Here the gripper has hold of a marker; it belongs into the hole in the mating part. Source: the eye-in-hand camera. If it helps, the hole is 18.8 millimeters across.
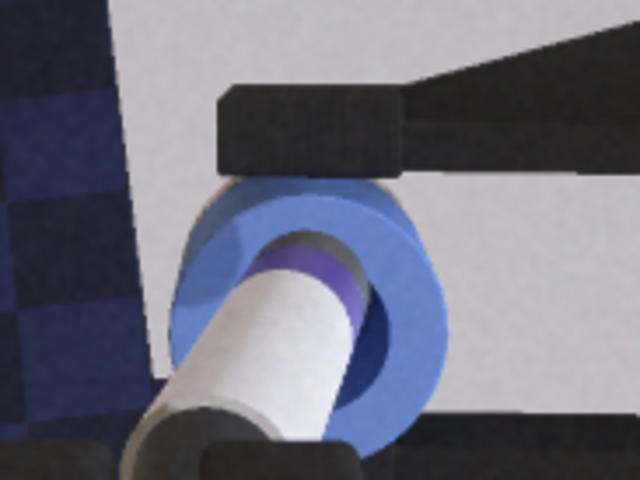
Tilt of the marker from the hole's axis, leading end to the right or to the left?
right

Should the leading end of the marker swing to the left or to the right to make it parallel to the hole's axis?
left

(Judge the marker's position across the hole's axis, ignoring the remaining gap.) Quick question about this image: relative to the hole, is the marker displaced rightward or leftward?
It's displaced leftward.

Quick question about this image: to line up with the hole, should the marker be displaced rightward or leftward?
It should be displaced rightward.

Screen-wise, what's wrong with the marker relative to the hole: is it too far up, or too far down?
It's too far up on the screen.

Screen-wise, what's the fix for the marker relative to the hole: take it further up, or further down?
Take it further down on the screen.
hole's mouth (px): x=308, y=336
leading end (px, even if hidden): x=308, y=289
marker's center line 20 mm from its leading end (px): x=282, y=338
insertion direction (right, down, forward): [0.00, -0.35, 0.94]
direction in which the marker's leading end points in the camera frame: [0.14, -0.35, 0.93]

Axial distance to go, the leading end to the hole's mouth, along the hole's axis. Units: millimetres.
Can't tell exactly when looking along the axis: roughly 6 to 27 mm. A look from the side would help.
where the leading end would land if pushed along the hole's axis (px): x=303, y=249
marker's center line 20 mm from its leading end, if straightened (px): x=313, y=338
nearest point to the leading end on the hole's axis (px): x=313, y=386
